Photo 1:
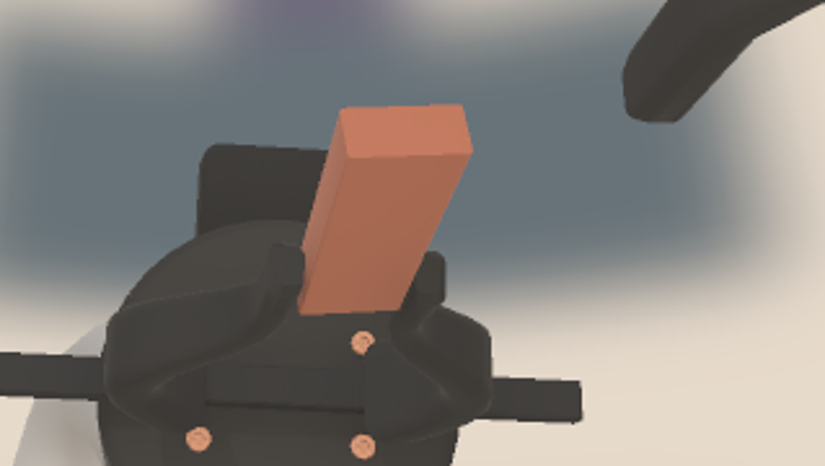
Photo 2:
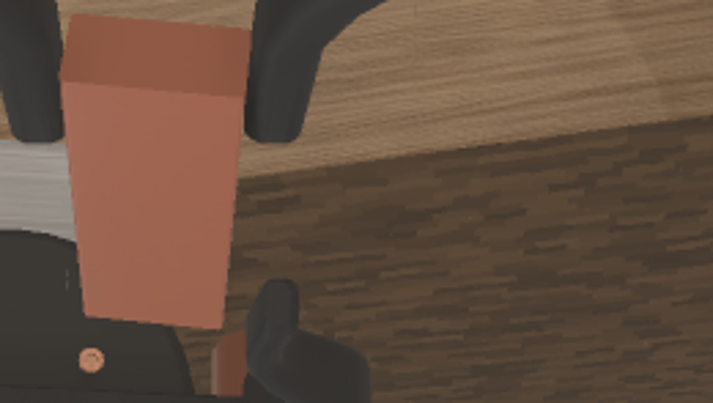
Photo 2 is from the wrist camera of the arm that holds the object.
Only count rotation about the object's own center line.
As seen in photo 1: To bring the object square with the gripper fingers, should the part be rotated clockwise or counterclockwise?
clockwise
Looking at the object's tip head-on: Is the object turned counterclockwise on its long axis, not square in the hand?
yes
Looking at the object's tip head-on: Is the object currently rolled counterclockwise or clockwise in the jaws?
counterclockwise
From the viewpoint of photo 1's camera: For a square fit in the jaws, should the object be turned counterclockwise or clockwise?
clockwise
